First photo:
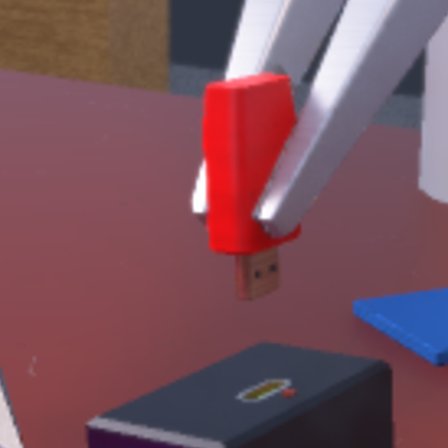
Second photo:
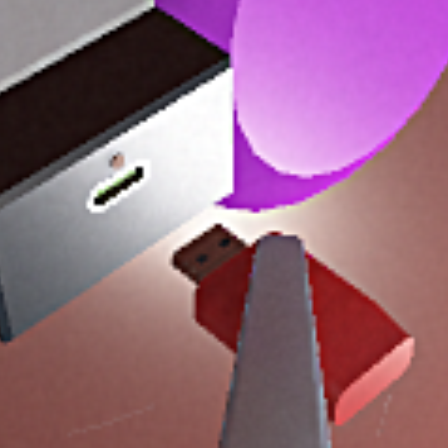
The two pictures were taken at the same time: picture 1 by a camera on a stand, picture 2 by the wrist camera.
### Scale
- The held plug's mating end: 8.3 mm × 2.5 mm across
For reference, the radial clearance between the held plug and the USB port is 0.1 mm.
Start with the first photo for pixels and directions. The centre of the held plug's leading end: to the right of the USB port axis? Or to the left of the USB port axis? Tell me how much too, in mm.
0.0 mm
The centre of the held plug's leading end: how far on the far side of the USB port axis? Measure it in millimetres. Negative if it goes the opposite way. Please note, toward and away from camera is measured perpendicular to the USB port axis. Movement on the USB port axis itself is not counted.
-0.1
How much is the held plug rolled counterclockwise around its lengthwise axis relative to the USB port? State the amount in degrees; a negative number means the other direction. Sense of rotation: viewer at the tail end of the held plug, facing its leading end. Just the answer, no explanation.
0
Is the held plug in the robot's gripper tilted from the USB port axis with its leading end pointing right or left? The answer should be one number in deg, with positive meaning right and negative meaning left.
0
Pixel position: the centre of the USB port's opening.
(264, 390)
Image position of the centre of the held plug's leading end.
(259, 293)
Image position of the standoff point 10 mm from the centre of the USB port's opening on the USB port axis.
(260, 321)
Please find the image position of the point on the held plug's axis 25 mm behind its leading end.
(249, 110)
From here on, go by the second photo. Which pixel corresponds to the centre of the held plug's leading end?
(195, 243)
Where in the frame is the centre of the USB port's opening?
(119, 185)
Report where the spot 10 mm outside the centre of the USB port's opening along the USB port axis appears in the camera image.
(172, 227)
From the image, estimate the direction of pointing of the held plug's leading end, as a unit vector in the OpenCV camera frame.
[-0.71, -0.54, 0.46]
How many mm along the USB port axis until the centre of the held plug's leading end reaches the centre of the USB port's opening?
13.9 mm
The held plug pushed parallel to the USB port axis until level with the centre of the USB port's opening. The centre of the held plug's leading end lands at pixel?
(119, 185)
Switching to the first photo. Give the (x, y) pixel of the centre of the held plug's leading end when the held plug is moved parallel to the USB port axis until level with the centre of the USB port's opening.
(264, 390)
